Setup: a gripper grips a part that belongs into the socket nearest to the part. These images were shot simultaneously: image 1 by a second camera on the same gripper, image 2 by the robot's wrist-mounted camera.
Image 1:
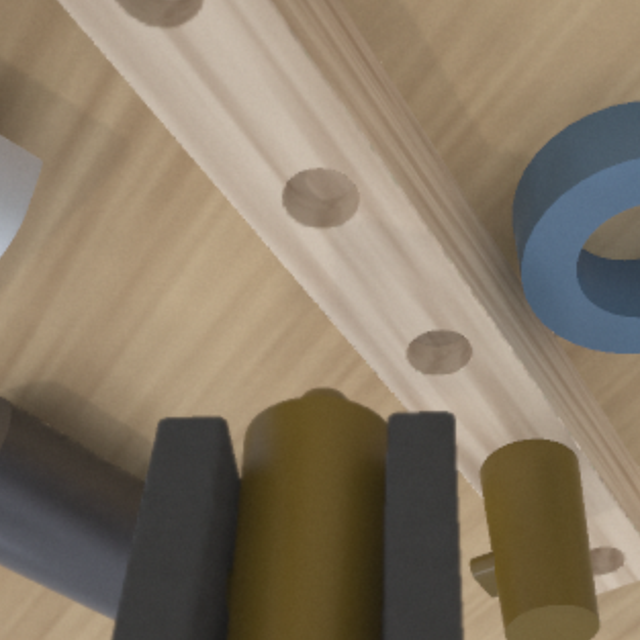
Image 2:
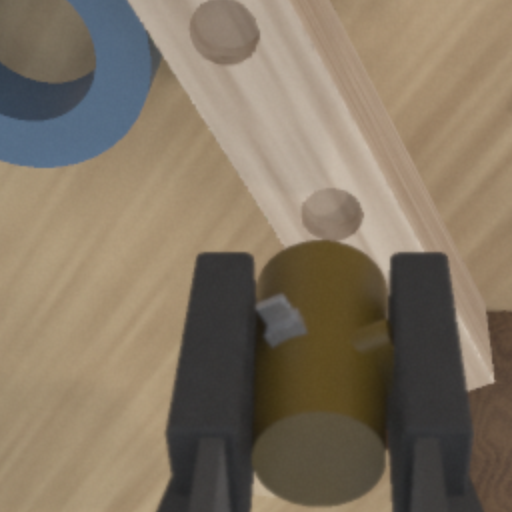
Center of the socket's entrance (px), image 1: (321, 199)
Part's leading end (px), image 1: (324, 403)
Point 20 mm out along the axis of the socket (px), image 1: (317, 295)
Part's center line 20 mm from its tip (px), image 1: (314, 533)
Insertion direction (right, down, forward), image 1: [-0.09, -0.70, 0.71]
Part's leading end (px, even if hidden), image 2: (322, 267)
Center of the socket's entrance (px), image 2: (331, 215)
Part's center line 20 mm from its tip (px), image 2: (320, 353)
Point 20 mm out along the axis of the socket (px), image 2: (326, 281)
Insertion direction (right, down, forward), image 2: [0.04, -0.64, 0.77]
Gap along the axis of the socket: 30.1 mm
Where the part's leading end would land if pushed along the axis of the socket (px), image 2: (330, 166)
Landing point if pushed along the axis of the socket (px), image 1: (328, 251)

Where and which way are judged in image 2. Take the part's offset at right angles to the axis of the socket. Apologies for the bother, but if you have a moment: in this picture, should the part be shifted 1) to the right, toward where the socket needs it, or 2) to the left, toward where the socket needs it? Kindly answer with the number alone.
1

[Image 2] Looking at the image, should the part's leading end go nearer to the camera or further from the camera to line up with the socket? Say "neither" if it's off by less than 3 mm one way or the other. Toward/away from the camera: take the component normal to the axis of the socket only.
Further

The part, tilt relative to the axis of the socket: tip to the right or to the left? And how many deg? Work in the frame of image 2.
2 deg left
